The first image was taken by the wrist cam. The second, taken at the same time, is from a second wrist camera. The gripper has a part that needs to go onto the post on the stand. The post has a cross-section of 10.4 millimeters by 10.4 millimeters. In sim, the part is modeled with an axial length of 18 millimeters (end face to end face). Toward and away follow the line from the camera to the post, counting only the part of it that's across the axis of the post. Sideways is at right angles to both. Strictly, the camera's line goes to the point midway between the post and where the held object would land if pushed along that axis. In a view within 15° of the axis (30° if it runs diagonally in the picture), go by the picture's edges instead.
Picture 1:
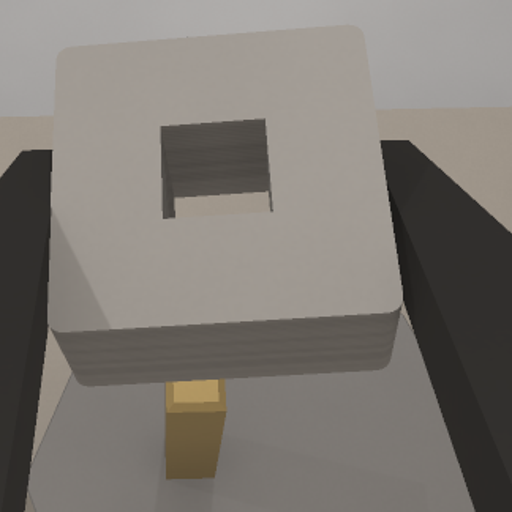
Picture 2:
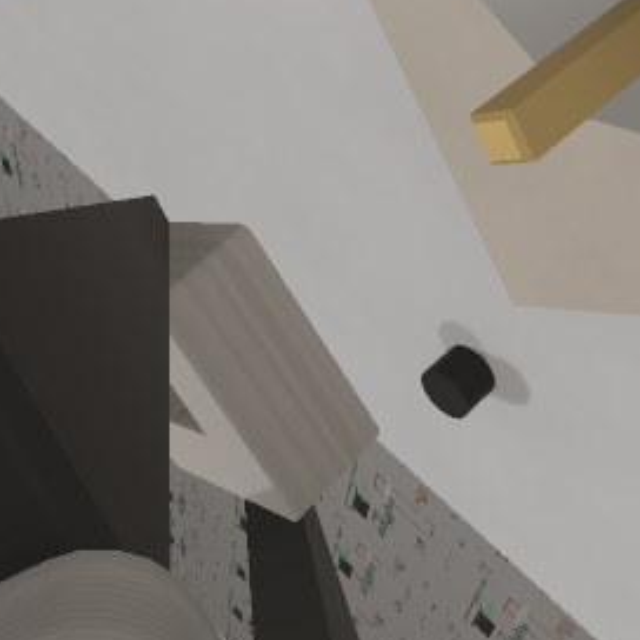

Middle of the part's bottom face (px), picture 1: (223, 236)
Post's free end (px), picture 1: (195, 380)
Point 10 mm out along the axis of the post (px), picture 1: (197, 362)
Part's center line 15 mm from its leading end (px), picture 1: (216, 178)
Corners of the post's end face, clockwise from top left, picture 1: (172, 359), (216, 358), (218, 401), (173, 402)
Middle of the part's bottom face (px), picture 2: (248, 319)
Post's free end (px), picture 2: (497, 141)
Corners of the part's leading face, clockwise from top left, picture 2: (131, 219), (246, 222), (385, 436), (250, 395)
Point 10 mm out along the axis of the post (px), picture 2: (461, 169)
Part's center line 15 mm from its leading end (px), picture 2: (178, 385)
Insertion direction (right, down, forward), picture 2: [0.75, -0.49, 0.45]
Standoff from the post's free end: 59.6 mm
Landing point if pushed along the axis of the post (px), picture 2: (492, 131)
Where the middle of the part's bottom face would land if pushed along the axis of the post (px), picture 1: (207, 379)
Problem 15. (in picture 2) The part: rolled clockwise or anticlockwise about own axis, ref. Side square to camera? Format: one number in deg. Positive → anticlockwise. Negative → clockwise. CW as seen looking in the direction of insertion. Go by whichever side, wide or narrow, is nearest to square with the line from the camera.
-24
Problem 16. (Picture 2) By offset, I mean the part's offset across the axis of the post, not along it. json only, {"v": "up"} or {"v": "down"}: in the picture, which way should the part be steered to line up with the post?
{"v": "down"}
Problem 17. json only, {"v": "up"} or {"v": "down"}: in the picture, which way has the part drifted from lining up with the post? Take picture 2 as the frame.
{"v": "up"}
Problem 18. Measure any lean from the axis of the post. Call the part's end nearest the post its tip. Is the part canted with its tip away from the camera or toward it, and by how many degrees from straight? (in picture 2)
Tip toward the camera, 4°
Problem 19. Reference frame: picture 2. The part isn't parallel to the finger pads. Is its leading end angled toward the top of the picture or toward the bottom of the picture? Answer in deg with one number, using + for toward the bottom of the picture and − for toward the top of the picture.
-5
